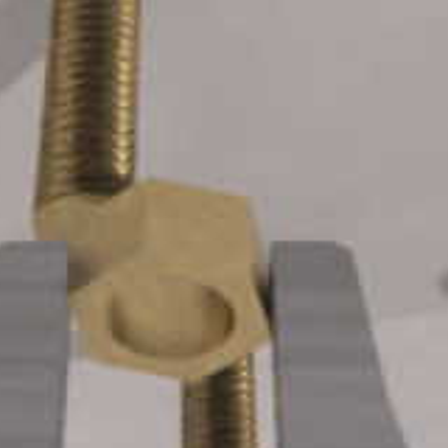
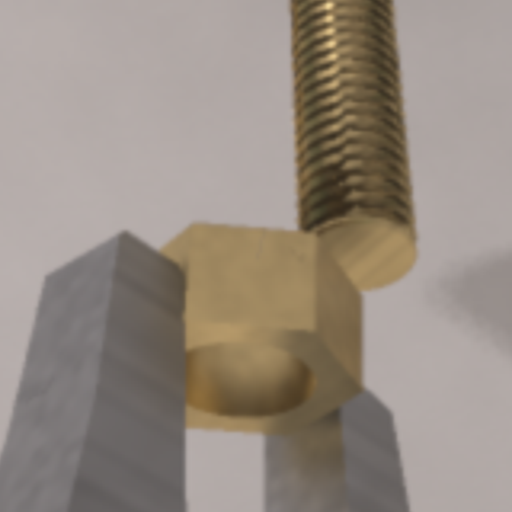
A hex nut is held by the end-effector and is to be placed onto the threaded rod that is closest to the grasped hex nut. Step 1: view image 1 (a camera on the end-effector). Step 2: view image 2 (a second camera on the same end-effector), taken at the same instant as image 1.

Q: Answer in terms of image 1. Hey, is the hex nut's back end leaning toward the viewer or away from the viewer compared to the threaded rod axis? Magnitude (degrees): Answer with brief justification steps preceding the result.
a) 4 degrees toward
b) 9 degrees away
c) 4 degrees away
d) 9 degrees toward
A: If it were straight, the hex nut would be seen about 55° from end-on
It's seen about 51° from end-on
Its back end leans 55 - 51 = 4° toward the viewer, so its leading end points away from the viewer
Answer: a
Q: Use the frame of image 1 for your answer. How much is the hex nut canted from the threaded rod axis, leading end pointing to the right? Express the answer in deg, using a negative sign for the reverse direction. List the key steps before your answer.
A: Leading end at [172, 240]
10 mm back along its center line: [167, 404]
If it were straight, that would be at [172, 413]
The difference has a component of 5.4 px to the left
At about 20.46 px/mm, that's 5.4 / 20.46 = 0.3 mm
Its back end leans asin(0.3 / 10) = 2° that way, so its leading end points to the right
Answer: 2
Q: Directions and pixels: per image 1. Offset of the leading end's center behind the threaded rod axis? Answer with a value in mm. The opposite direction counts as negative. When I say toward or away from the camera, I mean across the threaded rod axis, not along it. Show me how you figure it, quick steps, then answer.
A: Image 1: leading end at [172, 240], threaded rod at [82, 230]
Image 2: leading end at [244, 280], threaded rod at [358, 258]
Let g be the gap along the axis, d the offset away from image 1's camera, and s the offset to the right in image 1
s ≈ 5.0 mm
In image 1 it looks 0.3 mm out along the axis: 0.82 g + 0.57 d - 0.02 s = 0.3
In image 2 it looks 0.7 mm out along the axis: 0.81 g - 0.33 d - 0.49 s = 0.7
Solving: g = 2.6 mm, d = -3.1 mm
Answer: -3.1
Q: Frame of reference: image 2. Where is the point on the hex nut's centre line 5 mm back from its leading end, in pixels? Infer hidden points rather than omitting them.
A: [240, 379]
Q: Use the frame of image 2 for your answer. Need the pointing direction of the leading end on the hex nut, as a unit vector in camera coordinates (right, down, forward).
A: [0.04, -0.70, 0.71]
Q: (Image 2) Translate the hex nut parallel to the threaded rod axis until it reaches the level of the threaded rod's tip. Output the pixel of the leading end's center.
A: [244, 234]
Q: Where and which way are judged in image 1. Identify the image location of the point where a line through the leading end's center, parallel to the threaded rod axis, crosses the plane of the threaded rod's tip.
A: [172, 199]
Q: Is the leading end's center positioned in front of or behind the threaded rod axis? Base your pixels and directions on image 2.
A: in front
